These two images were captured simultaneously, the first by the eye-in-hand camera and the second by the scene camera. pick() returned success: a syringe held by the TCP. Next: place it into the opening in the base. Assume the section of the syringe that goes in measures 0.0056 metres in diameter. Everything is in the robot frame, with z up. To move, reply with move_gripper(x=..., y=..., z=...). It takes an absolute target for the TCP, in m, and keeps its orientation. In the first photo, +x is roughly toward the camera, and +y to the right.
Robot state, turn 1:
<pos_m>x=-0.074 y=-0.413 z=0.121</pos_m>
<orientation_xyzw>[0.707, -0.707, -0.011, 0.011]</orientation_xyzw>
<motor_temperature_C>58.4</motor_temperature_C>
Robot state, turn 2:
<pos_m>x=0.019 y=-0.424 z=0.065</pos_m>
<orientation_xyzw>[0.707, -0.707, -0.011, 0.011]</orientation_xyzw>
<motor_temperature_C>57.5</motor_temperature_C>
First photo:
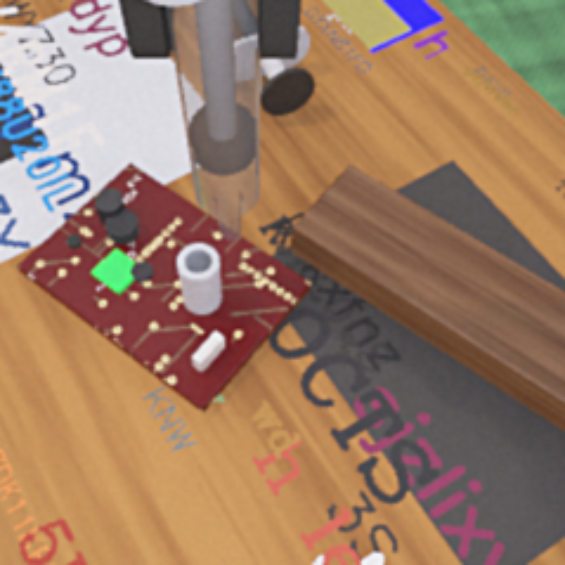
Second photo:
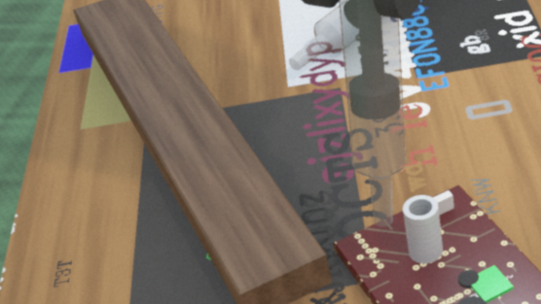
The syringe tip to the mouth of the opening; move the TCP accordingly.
move_gripper(x=0.027, y=-0.431, z=0.065)

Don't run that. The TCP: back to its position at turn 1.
move_gripper(x=-0.074, y=-0.413, z=0.121)

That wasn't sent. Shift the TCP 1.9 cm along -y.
move_gripper(x=0.019, y=-0.443, z=0.065)
